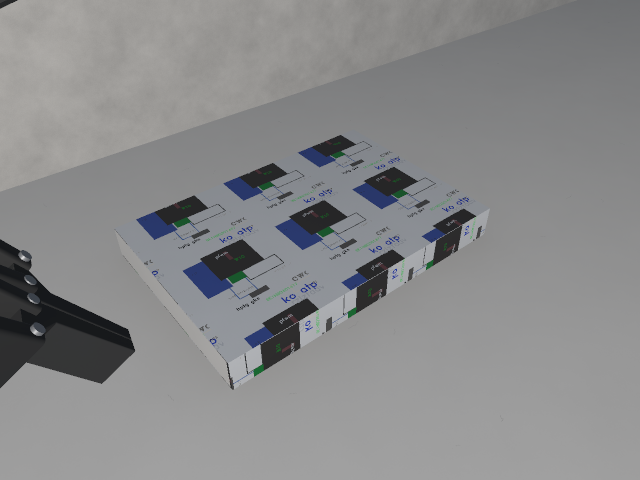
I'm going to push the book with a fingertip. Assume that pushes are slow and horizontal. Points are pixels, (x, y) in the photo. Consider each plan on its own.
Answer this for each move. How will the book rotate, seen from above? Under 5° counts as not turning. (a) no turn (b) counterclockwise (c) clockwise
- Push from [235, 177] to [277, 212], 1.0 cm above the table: a
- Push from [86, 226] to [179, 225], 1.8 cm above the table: b
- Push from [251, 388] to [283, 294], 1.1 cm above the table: c
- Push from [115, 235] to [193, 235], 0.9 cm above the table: b
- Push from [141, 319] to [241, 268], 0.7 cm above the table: a
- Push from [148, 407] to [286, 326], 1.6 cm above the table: b
